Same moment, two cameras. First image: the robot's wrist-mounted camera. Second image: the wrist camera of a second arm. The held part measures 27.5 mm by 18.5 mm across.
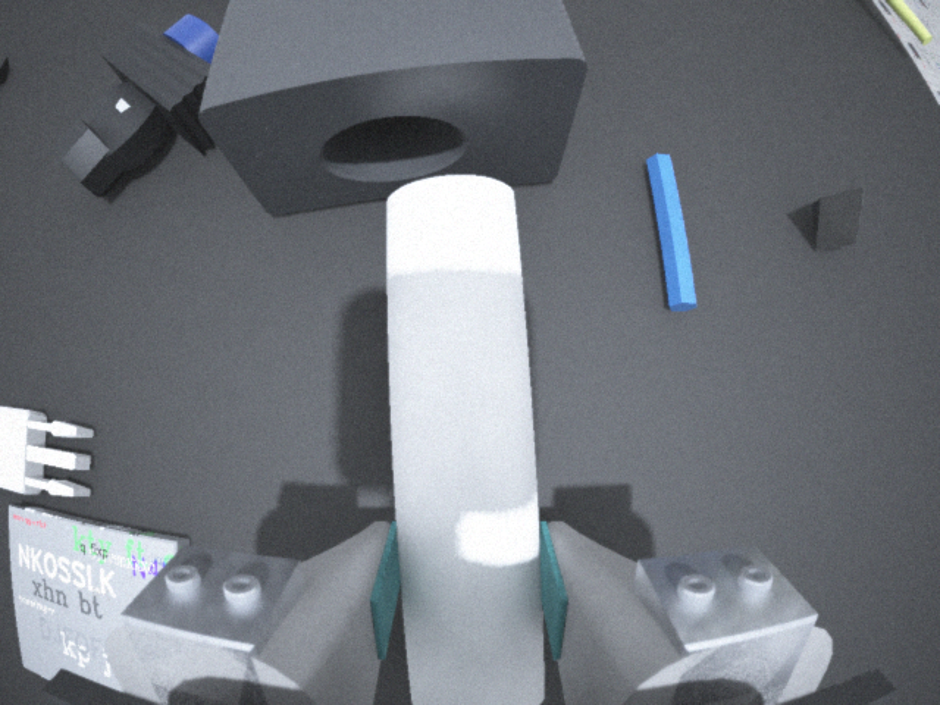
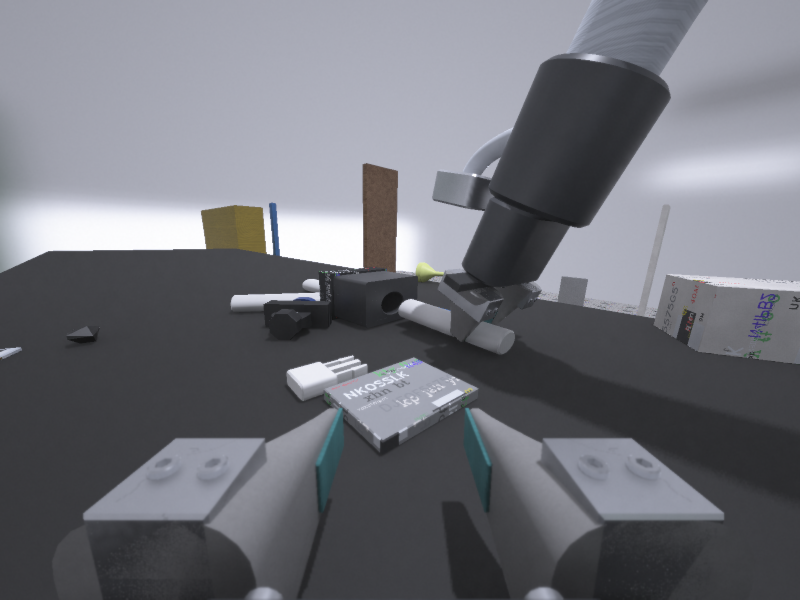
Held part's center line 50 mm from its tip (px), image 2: [446, 321]
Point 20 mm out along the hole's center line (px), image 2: [407, 306]
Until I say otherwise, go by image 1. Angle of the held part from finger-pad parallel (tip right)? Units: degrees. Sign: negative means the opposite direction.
-3
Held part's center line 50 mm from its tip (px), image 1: [461, 430]
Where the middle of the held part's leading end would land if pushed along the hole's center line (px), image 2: [400, 306]
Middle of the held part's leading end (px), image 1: [449, 194]
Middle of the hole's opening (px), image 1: [392, 151]
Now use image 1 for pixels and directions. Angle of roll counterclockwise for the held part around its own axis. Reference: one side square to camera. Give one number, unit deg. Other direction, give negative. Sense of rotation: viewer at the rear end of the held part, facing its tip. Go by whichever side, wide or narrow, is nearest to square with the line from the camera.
+4
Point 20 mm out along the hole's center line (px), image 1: [397, 231]
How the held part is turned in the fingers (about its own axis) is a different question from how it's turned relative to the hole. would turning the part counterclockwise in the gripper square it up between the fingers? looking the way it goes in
no
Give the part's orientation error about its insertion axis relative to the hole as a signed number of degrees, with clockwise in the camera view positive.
-4°
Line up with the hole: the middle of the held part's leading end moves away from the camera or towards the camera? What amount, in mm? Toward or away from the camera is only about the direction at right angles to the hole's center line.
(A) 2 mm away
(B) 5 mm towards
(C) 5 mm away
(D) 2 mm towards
B
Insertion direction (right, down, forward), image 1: [-0.12, -0.97, 0.22]
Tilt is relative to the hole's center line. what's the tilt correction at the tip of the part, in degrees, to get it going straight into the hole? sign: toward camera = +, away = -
-3°
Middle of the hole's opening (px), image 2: [392, 303]
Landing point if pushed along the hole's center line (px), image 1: [445, 159]
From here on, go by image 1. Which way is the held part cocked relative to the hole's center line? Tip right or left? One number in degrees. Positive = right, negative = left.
+3
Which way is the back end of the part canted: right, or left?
It's canted left.
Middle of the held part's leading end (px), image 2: [407, 308]
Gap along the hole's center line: 10 mm
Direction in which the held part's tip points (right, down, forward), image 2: [-0.70, -0.24, 0.67]
